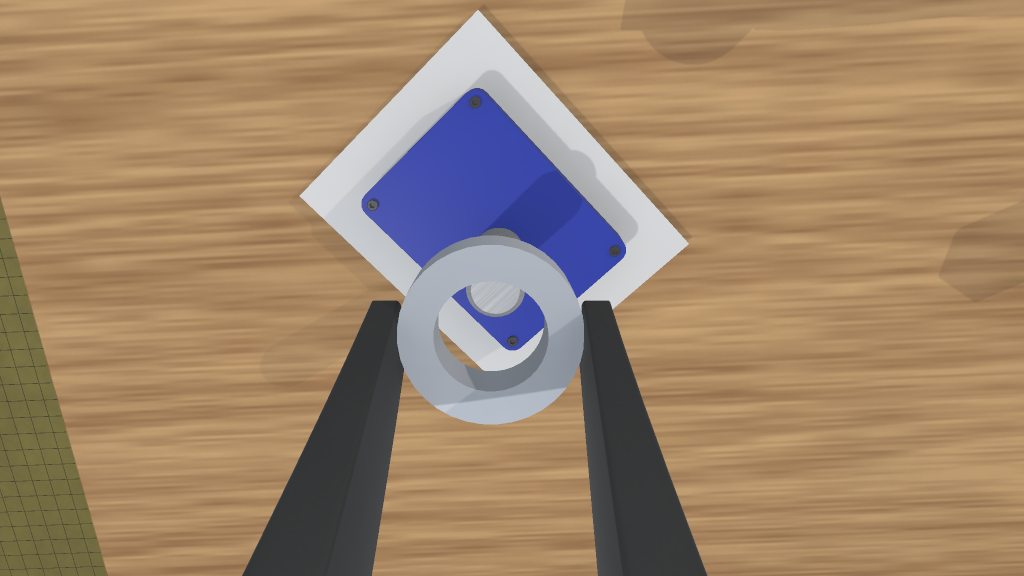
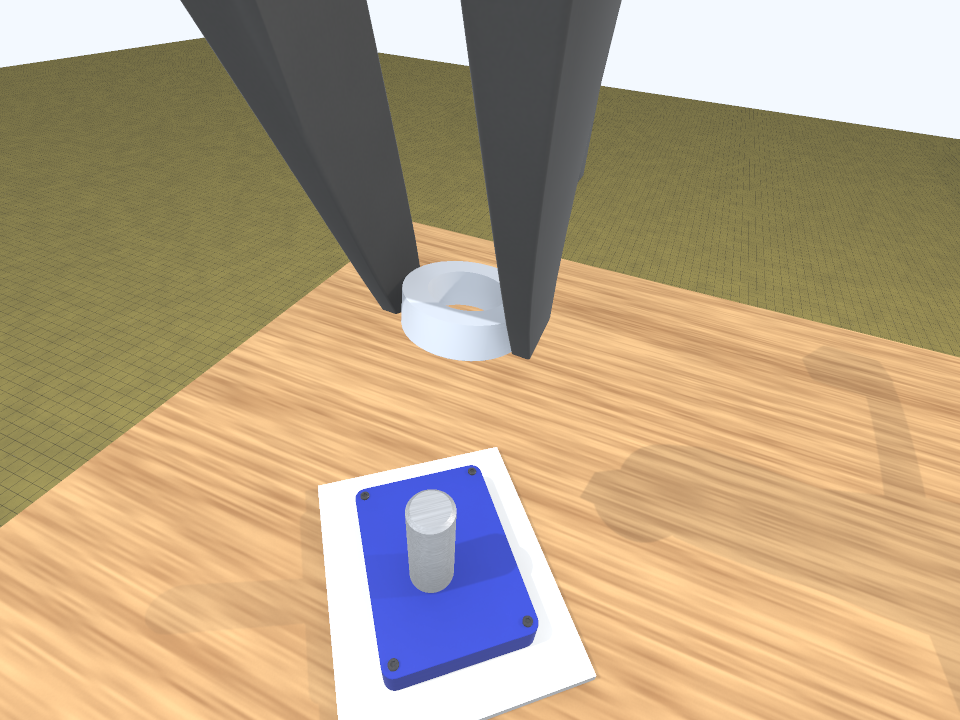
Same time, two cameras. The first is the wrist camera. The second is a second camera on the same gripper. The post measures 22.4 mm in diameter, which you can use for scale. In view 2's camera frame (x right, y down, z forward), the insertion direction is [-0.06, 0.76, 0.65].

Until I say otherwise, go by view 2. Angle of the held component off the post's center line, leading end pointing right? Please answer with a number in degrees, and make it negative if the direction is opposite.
-4

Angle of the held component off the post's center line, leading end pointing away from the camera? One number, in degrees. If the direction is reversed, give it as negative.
-3

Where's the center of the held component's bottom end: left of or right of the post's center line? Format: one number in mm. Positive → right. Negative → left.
11.5

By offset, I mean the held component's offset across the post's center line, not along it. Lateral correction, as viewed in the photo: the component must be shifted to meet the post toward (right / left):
Left

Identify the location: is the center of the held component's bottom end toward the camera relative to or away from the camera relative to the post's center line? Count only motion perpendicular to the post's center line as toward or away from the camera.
away

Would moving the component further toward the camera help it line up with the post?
Yes
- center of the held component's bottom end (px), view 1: (491, 321)
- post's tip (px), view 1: (495, 290)
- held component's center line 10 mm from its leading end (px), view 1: (491, 332)
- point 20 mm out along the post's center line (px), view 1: (493, 309)
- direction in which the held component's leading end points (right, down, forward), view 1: [-0.02, -0.23, 0.97]
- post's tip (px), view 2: (430, 508)
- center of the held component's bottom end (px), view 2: (463, 324)
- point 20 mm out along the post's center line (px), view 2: (430, 480)
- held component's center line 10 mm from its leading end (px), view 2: (466, 299)
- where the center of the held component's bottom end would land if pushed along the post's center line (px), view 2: (457, 474)
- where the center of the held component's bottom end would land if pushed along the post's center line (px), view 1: (499, 236)
